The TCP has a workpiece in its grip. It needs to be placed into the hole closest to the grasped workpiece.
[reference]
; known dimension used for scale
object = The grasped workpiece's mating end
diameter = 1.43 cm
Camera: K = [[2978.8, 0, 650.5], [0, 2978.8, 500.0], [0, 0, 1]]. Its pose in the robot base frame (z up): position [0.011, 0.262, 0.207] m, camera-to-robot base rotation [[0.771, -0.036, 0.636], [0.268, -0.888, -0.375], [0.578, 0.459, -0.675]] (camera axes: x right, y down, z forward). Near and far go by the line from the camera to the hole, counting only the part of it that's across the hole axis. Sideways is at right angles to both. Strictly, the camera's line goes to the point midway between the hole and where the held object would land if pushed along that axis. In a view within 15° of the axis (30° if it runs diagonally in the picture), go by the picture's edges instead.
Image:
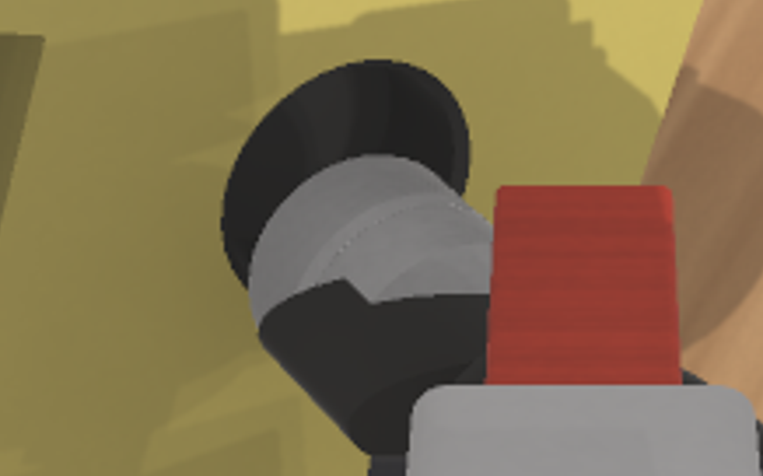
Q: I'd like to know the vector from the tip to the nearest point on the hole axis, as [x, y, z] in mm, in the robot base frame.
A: [0.0, 3.4, 0.3]

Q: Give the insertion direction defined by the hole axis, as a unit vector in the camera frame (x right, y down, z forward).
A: [-0.56, -0.52, 0.65]

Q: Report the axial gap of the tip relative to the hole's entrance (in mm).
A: 2.0

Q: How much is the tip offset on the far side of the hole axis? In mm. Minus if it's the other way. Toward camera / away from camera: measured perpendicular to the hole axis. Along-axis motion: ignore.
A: 1.9

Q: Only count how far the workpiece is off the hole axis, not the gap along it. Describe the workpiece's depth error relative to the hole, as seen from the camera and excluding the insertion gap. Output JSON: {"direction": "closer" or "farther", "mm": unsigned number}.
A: {"direction": "farther", "mm": 1.9}

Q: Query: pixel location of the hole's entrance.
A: [348, 189]

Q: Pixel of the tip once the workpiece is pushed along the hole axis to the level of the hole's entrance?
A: [333, 240]

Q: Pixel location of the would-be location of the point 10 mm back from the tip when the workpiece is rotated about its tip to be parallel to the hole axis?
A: [434, 337]

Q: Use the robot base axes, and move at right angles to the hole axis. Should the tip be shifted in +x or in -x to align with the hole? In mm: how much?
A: 0.0 mm

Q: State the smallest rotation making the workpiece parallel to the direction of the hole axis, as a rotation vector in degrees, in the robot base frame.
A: [-1, 0, 0]

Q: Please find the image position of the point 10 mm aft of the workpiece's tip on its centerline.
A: [433, 339]

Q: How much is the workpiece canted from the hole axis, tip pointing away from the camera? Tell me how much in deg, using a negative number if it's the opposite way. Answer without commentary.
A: -0.3

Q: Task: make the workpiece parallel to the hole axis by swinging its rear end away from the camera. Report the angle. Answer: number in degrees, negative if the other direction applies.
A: -0.3

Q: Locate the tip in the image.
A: [349, 256]

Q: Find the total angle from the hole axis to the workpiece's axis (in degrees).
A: 0.6
